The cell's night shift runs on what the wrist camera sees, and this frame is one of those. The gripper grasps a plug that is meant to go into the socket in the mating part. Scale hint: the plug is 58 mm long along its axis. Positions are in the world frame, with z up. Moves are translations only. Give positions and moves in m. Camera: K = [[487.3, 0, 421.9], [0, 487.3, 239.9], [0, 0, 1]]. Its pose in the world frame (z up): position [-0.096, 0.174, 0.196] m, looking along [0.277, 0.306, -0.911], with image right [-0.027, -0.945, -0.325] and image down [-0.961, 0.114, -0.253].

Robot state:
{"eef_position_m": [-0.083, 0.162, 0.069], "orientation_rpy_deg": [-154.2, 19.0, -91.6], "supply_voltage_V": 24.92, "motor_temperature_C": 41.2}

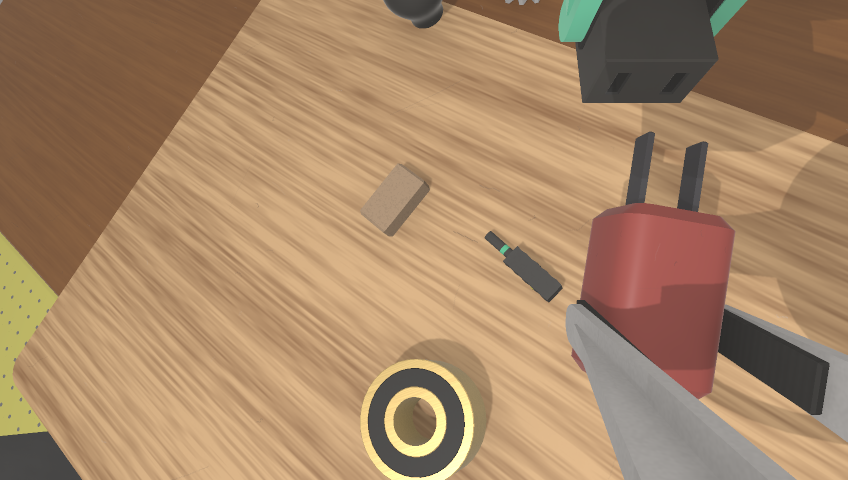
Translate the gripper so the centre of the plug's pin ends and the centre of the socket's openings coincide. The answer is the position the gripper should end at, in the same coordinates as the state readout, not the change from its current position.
[-0.073, 0.167, 0.078]
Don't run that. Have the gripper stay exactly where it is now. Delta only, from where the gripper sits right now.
[0.000, 0.000, 0.000]
